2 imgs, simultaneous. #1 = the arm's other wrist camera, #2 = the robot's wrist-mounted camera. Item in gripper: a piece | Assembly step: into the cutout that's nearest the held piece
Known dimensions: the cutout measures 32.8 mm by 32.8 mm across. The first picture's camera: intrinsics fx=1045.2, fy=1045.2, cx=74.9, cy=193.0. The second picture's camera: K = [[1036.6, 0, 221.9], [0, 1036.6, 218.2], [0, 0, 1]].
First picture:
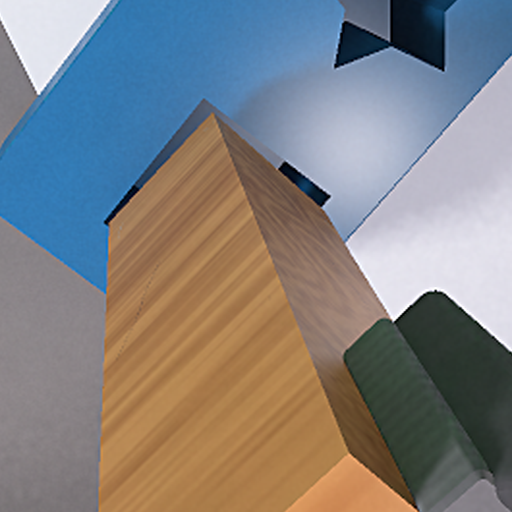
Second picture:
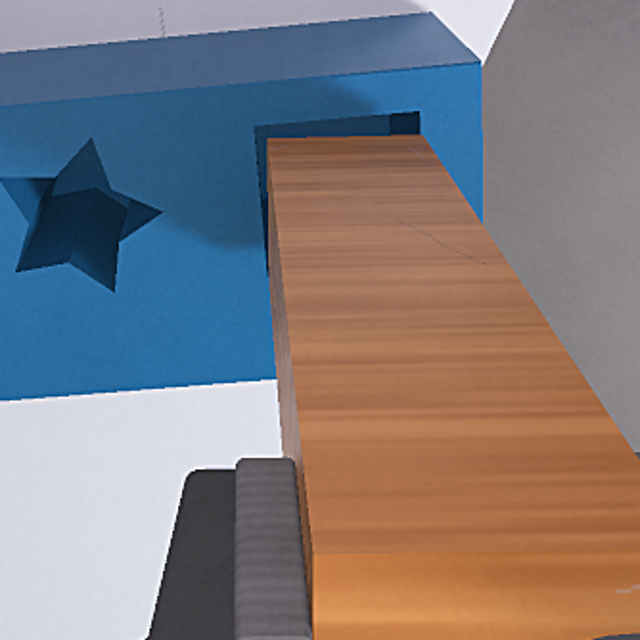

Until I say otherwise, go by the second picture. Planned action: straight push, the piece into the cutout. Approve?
No. Turn the piece 4° counterclockwise, as seen from its rear end. Then guide it straight in.

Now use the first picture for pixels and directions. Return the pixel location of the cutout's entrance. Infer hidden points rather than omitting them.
[215, 209]

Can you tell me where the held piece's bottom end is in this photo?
[216, 216]

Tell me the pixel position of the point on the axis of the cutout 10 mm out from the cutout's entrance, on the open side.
[219, 224]

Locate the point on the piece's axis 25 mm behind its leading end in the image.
[228, 260]

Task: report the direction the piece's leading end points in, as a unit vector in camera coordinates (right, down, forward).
[0.04, -0.28, 0.96]

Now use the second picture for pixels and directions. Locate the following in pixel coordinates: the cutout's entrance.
[341, 196]

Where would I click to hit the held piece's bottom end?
[343, 210]

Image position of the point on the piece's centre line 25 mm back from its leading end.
[358, 256]

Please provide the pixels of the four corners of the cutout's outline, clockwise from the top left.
[253, 126], [419, 110], [424, 263], [267, 276]

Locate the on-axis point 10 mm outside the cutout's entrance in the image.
[346, 213]

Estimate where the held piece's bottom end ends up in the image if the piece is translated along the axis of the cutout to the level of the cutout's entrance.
[340, 198]

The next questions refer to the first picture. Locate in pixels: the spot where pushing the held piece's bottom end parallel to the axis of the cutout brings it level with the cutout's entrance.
[214, 207]

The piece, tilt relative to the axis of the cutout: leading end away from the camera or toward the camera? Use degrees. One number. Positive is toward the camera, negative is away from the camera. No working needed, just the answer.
1

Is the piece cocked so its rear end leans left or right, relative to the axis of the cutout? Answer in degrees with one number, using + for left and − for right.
-1
